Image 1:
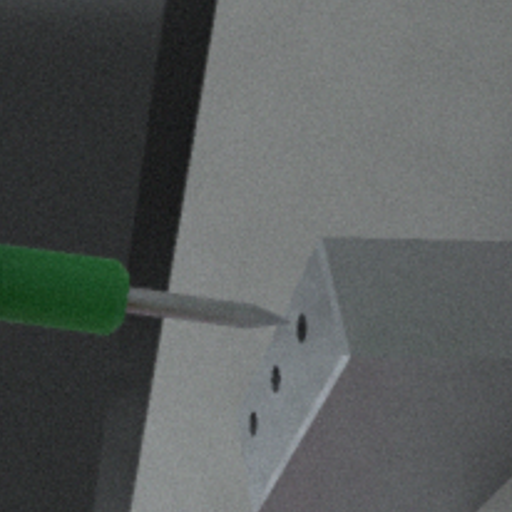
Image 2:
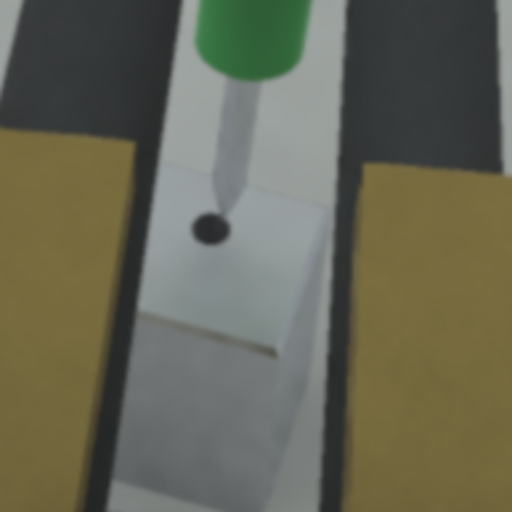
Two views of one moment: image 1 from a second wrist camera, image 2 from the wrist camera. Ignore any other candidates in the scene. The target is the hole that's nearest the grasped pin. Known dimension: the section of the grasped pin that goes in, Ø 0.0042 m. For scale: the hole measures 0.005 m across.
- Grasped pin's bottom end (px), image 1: (288,321)
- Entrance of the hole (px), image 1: (301,328)
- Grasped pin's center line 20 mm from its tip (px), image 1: (167,305)
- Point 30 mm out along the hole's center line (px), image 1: (120,324)
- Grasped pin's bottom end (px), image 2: (223,218)
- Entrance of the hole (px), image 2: (211,229)
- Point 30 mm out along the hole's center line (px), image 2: (219,71)
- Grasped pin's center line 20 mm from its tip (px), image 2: (240,101)
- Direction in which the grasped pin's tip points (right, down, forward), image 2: [-0.15, 0.77, 0.61]
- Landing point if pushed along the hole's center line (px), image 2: (222,230)
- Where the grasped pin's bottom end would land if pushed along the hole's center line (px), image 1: (304,322)
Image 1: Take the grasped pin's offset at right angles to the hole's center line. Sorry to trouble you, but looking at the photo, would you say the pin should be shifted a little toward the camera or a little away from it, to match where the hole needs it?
away
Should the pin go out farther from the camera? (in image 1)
Yes
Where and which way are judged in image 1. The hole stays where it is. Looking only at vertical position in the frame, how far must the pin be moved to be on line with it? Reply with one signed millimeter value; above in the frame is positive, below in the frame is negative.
-1 mm
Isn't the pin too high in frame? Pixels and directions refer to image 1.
Yes
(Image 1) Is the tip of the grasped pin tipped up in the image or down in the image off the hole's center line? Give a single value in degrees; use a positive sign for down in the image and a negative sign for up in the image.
6.6
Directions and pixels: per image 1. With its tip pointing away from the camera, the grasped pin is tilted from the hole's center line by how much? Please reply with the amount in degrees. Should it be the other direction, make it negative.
-3.1
